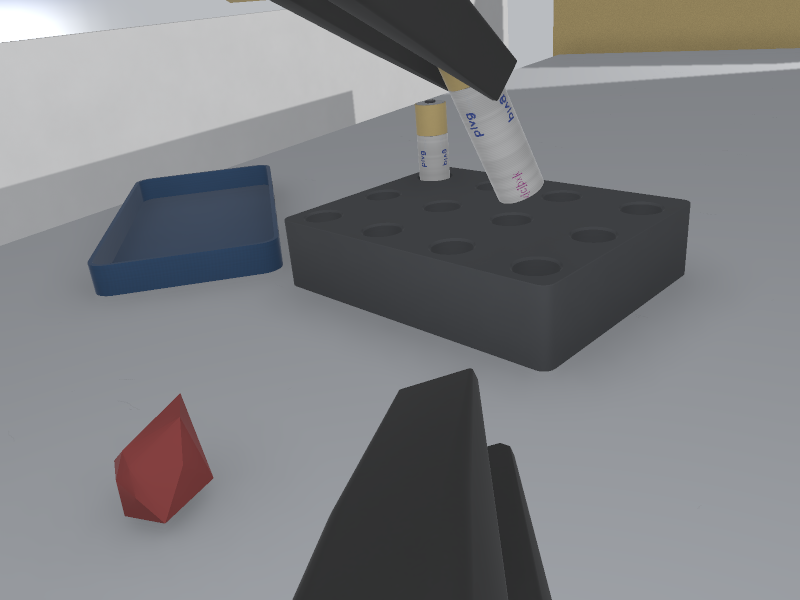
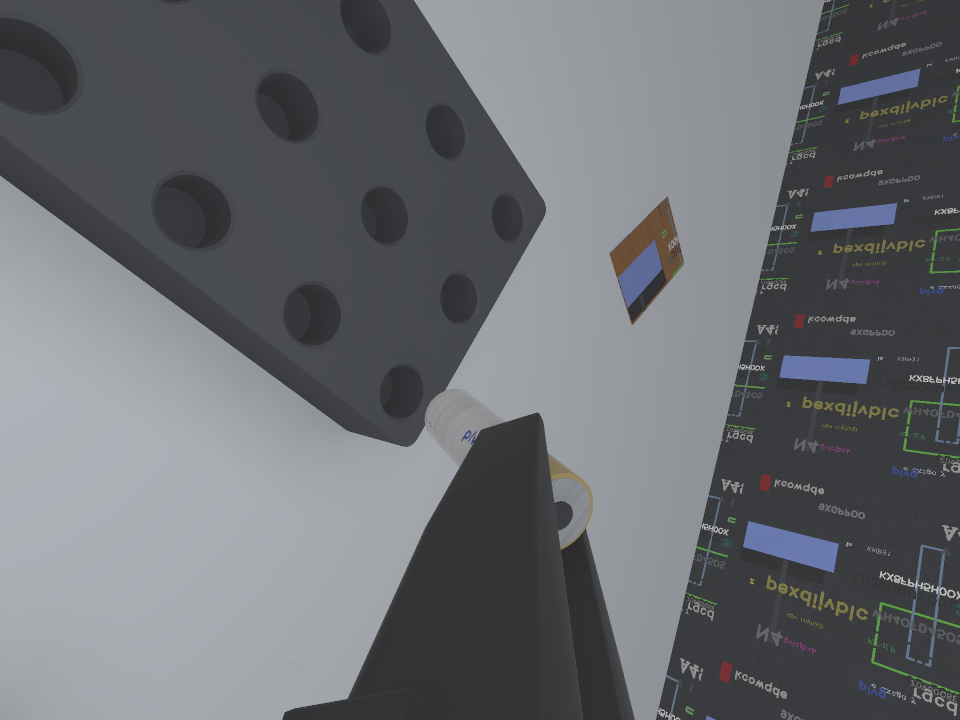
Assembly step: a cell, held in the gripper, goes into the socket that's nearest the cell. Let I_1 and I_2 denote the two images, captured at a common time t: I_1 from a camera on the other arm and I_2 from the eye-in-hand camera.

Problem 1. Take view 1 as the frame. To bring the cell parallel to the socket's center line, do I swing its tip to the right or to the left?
left

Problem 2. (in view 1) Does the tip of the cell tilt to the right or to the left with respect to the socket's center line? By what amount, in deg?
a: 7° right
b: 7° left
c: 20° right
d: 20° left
c

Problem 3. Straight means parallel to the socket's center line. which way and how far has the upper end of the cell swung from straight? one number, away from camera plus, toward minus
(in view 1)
-11°

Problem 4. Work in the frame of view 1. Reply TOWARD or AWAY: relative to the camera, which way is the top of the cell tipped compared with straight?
TOWARD

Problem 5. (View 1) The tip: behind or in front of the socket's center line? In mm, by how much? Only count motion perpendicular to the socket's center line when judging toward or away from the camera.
4.2 mm in front
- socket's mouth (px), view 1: [536, 265]
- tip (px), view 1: [521, 190]
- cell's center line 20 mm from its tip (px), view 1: [501, 145]
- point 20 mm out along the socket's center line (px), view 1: [535, 218]
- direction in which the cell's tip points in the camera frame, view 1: [0.45, 0.76, 0.47]
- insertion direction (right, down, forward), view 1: [0.08, 0.91, 0.40]
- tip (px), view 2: [452, 416]
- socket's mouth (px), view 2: [404, 392]
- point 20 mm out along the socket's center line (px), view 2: [440, 398]
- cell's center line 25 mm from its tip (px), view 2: [483, 445]
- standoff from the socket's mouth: 32.6 mm
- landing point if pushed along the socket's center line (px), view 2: [391, 404]
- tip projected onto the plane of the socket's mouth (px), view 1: [522, 270]
